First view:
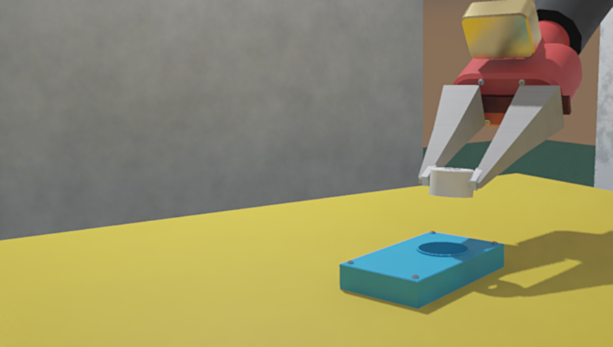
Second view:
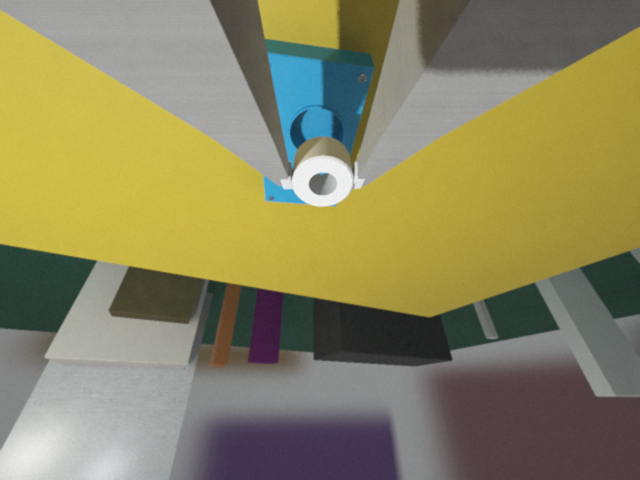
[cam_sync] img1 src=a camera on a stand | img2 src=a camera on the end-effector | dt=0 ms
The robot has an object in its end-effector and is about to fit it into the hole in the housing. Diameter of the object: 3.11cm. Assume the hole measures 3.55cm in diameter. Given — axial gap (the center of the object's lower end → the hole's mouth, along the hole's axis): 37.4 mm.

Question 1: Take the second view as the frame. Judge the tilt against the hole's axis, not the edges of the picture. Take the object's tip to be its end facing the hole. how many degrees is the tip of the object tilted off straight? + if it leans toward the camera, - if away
-7°
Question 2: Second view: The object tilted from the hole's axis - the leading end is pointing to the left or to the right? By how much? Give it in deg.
0°
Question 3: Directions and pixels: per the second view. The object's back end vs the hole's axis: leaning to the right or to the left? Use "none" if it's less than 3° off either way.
none
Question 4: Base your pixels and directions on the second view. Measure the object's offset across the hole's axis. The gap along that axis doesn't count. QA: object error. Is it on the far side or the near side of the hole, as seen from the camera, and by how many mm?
Near side, 7.1 mm
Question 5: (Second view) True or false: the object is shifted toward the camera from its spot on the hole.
True
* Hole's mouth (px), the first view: (443, 247)
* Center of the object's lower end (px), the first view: (450, 195)
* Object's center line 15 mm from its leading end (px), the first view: (452, 174)
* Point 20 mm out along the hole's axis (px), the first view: (443, 220)
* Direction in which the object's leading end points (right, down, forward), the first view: [-0.05, 1.00, 0.06]
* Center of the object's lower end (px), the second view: (322, 163)
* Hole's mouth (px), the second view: (316, 134)
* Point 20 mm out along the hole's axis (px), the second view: (317, 154)
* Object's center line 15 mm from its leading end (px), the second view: (322, 179)
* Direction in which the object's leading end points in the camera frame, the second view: [-0.01, -0.75, 0.66]
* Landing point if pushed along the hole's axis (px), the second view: (320, 124)
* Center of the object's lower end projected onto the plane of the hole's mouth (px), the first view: (450, 246)
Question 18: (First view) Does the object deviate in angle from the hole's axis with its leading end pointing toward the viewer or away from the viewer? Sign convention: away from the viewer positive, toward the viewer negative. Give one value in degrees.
-7
